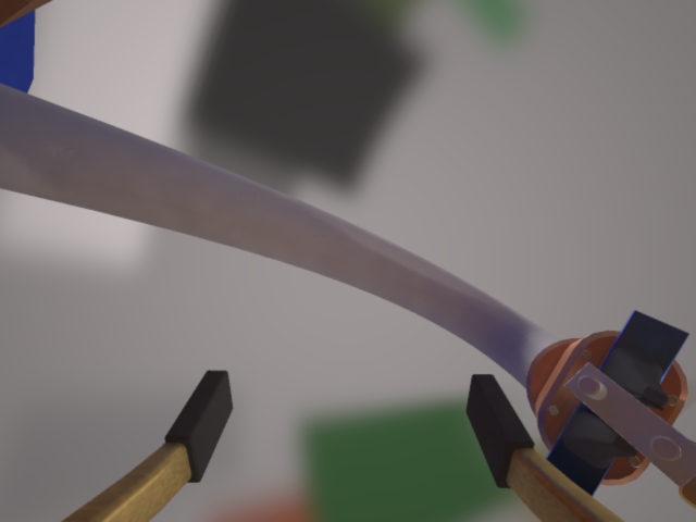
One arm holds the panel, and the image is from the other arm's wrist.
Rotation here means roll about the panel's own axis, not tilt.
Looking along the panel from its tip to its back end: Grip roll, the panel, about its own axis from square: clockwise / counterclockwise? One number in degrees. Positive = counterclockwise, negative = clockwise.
-13
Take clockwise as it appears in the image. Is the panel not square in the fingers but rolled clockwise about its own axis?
Yes
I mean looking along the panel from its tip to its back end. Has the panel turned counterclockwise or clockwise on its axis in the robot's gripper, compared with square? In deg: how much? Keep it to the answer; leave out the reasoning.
13° clockwise
